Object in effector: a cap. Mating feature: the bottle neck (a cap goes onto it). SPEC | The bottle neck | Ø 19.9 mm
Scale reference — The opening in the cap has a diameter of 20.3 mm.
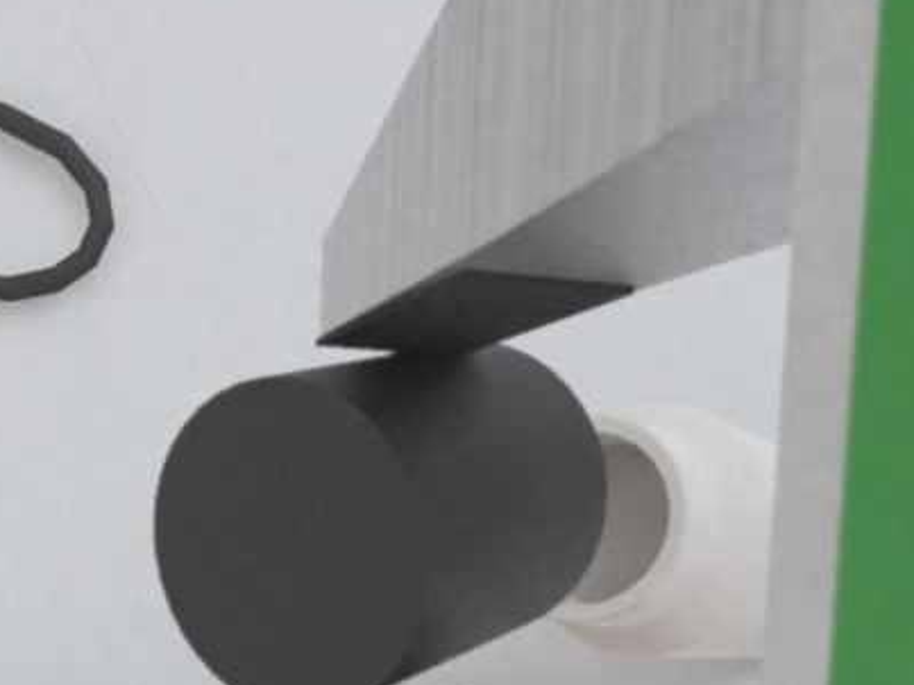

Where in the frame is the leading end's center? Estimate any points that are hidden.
(473, 491)
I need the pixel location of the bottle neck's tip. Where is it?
(583, 519)
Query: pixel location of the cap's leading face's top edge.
(493, 341)
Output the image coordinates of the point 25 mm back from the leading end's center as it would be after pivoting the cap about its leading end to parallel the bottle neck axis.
(335, 460)
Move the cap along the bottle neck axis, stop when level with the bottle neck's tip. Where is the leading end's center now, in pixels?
(554, 509)
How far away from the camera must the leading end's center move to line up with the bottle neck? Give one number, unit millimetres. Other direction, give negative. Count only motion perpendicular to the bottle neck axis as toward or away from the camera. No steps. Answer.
-3.1
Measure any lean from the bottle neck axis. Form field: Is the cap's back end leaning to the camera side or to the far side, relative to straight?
The back end leans 4° to the far side.
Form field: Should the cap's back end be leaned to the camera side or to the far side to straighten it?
The back end should be leaned 4° to the camera side.
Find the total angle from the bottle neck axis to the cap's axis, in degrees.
15 degrees
